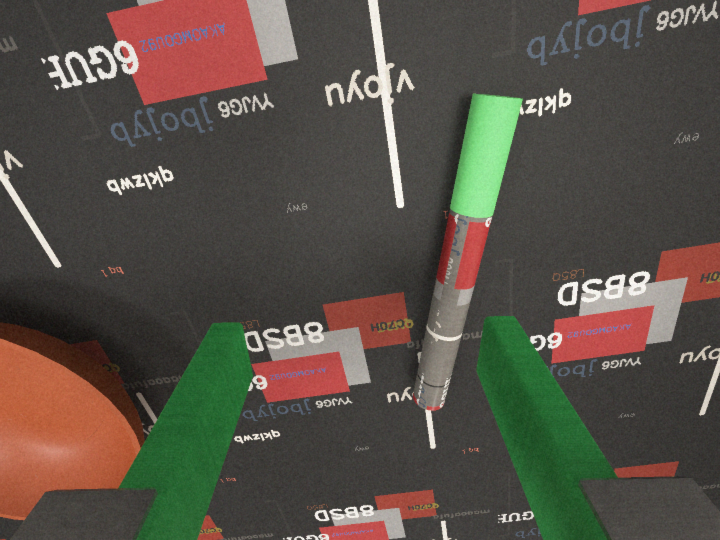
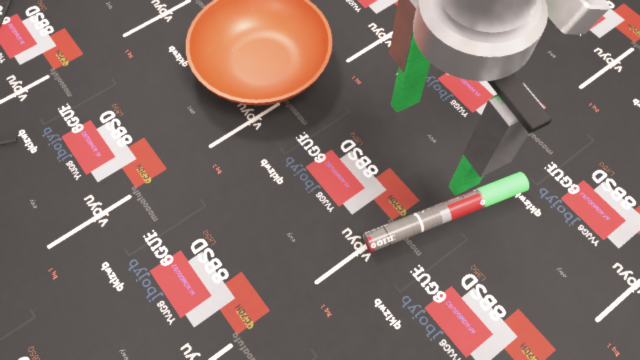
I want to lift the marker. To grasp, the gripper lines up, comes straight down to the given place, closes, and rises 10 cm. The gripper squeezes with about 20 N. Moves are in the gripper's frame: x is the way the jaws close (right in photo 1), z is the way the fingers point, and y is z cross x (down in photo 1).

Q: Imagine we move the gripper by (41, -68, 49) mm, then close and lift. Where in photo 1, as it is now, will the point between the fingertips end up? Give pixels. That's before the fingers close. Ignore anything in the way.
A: (477, 93)

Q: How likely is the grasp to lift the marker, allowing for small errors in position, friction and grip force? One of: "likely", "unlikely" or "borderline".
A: likely

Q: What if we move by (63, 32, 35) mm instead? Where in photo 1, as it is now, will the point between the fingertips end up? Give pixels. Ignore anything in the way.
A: (509, 347)

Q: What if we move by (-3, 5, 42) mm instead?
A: (355, 289)
